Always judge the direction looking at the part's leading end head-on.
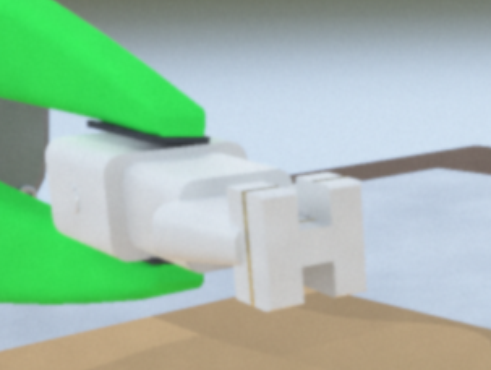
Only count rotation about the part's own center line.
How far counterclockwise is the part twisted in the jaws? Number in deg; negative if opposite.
7

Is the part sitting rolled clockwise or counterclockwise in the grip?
counterclockwise
